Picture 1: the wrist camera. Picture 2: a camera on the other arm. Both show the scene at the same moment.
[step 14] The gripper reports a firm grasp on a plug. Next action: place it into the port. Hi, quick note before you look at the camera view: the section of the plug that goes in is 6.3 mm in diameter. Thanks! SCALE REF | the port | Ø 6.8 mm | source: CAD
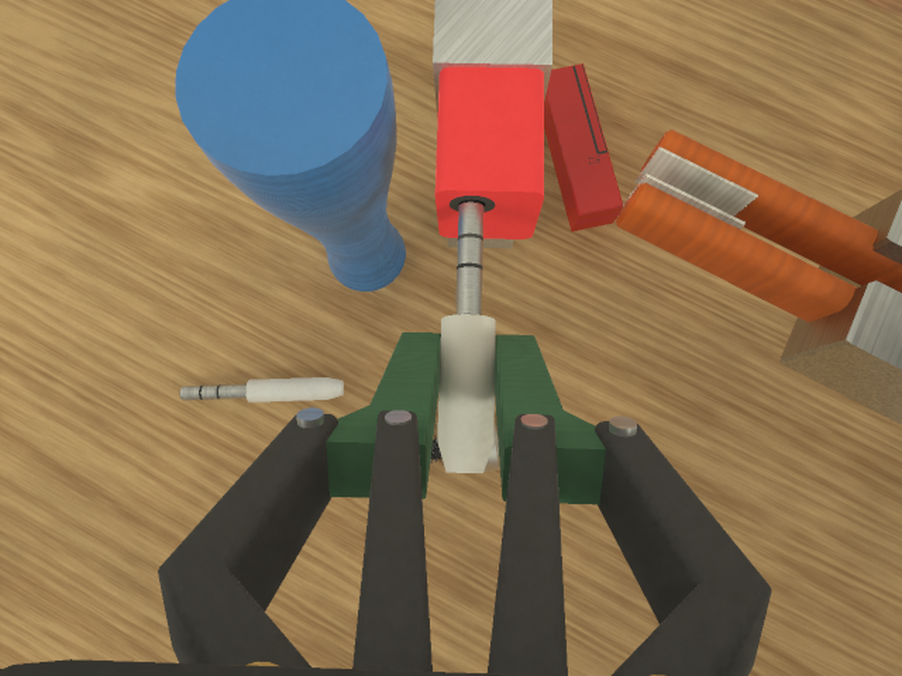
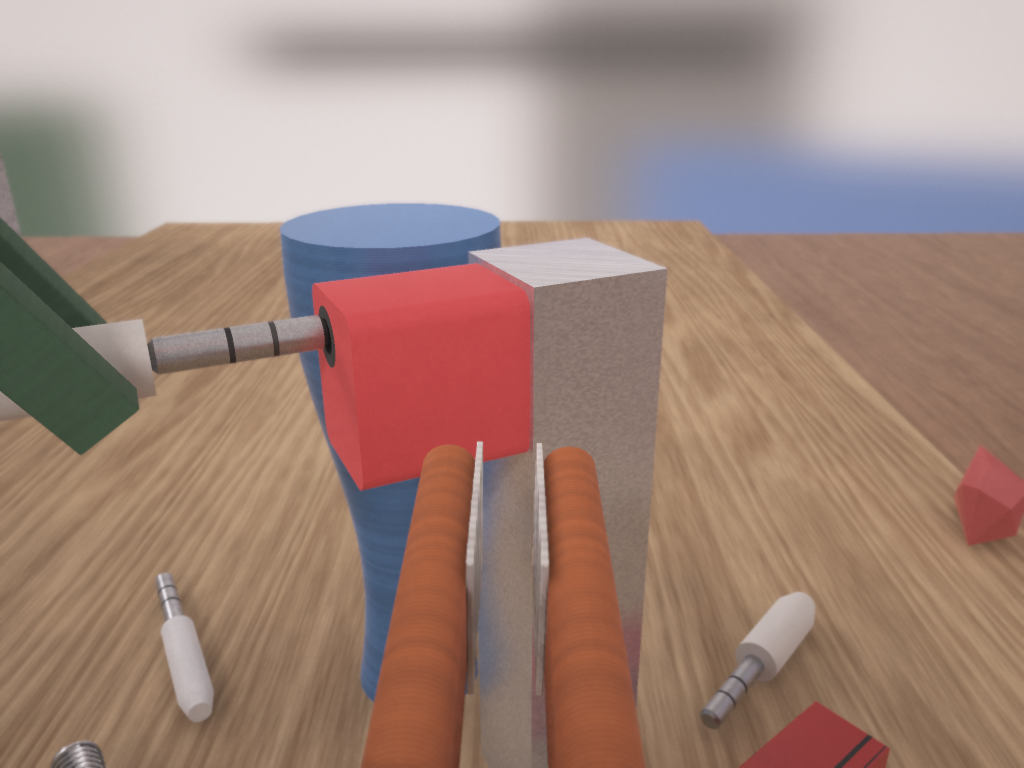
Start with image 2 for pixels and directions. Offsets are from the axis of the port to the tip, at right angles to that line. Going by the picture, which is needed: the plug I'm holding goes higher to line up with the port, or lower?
lower

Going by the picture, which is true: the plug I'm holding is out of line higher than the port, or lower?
higher
